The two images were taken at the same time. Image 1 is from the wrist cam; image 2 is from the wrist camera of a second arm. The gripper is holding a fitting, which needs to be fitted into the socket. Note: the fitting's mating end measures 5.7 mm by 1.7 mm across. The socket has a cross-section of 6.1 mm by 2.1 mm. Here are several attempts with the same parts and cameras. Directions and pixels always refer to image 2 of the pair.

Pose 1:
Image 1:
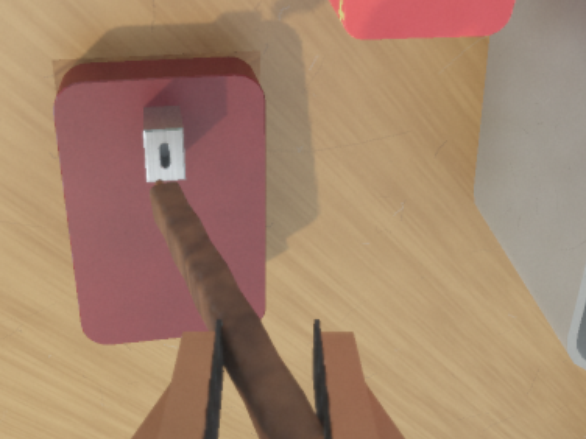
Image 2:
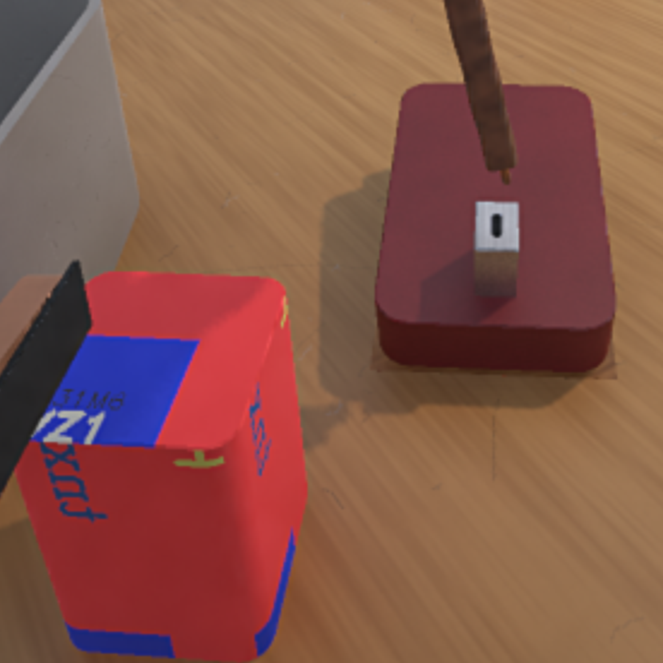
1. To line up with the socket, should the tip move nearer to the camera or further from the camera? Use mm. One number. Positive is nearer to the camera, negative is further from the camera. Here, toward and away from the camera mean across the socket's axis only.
3

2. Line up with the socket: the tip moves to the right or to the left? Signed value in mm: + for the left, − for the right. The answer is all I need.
2

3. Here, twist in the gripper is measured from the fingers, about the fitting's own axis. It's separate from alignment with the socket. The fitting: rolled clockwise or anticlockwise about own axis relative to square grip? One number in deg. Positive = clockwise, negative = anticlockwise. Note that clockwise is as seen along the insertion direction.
-5
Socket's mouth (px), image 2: [496, 224]
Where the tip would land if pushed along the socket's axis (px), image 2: [504, 215]

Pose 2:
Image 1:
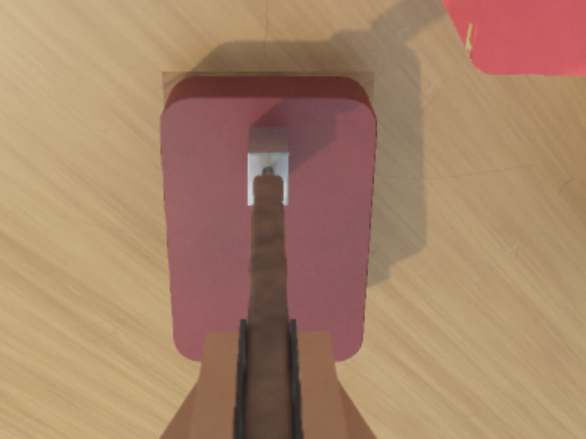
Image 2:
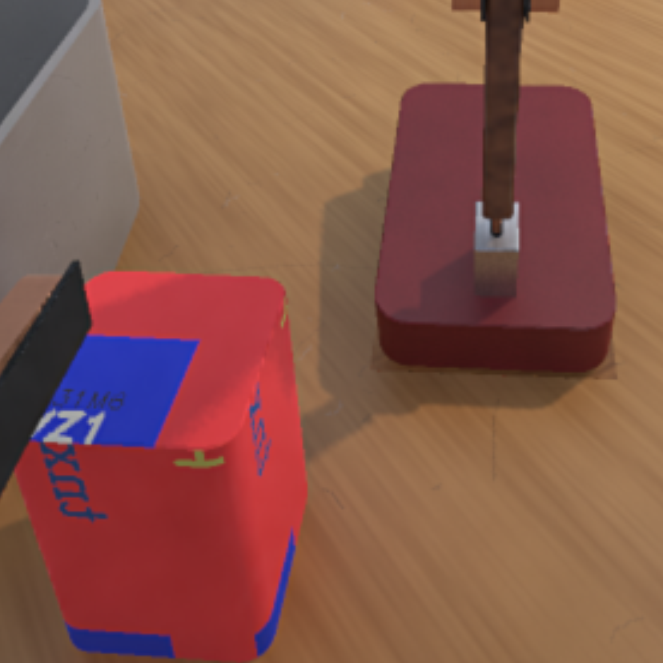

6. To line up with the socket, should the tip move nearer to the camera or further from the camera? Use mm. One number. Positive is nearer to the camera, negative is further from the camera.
0

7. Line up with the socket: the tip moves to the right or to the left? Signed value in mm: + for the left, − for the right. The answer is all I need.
0

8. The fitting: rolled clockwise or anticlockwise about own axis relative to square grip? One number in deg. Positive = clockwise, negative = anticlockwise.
0
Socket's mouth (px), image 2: [496, 224]
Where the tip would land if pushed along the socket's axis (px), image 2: [496, 224]

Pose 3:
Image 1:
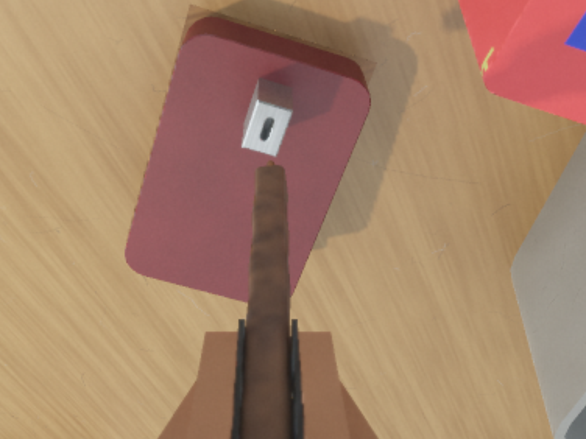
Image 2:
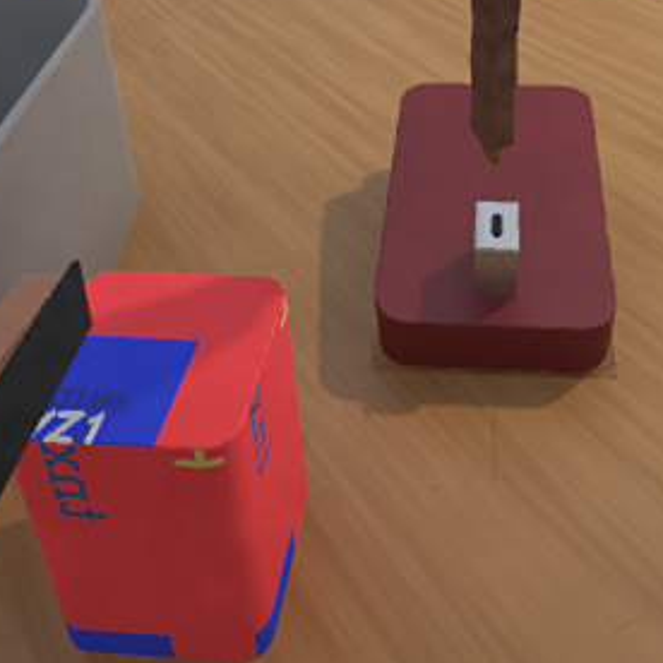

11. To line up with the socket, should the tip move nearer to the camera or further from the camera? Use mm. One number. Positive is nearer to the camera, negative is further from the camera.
1

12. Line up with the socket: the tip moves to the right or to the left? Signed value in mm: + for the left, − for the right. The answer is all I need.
-2

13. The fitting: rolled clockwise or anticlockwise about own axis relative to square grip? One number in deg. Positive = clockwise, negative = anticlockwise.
-7
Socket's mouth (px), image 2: [496, 224]
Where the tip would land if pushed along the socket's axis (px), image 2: [489, 222]

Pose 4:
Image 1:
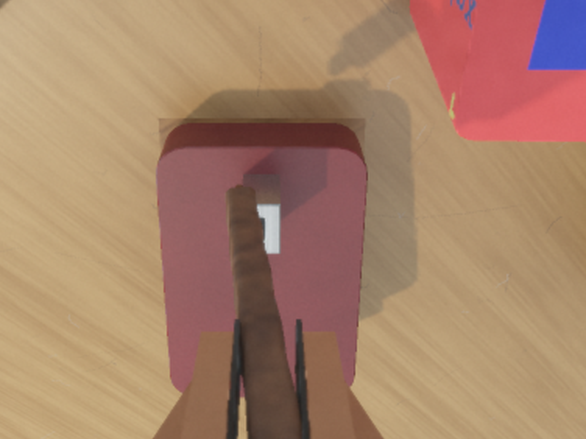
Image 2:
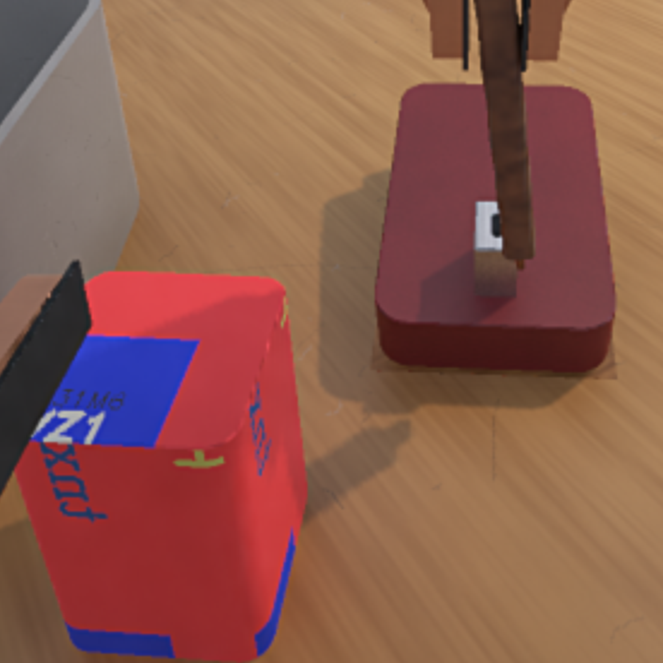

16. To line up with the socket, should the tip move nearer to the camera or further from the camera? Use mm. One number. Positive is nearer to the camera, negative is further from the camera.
-9

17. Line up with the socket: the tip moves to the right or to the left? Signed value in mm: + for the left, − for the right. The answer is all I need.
5

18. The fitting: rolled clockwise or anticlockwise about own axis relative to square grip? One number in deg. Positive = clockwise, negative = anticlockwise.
0
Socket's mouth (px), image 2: [496, 224]
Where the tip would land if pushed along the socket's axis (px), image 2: [520, 261]

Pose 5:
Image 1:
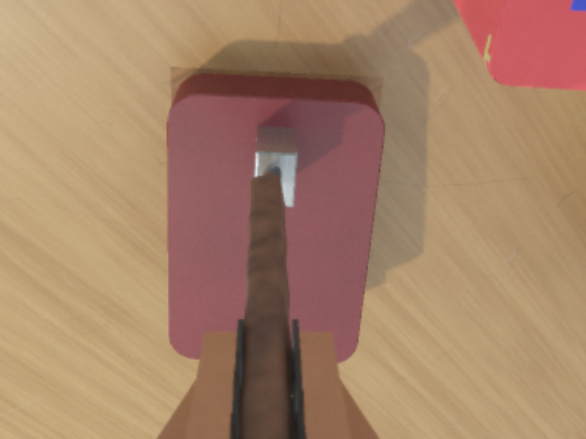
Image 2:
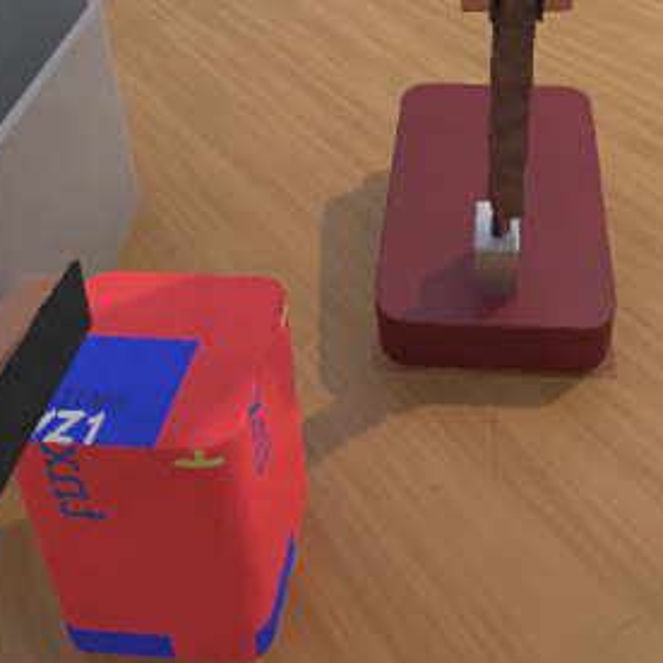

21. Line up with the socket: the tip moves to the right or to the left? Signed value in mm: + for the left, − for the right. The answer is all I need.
2

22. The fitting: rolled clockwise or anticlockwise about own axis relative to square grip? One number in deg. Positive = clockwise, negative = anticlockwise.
-10
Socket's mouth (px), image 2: [496, 224]
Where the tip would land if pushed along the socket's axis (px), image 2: [504, 224]
